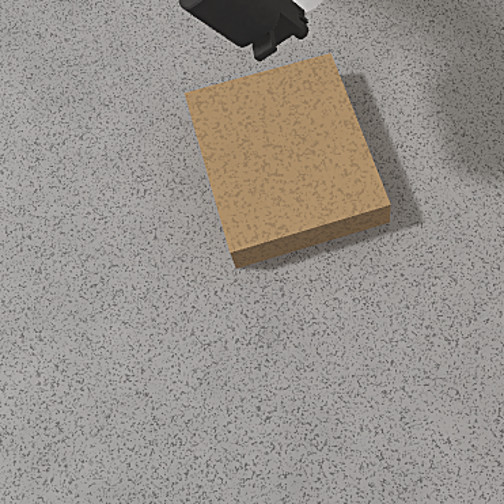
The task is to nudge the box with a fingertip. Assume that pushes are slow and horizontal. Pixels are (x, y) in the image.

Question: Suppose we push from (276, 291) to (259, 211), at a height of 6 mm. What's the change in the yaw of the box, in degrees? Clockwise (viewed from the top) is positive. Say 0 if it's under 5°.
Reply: 21
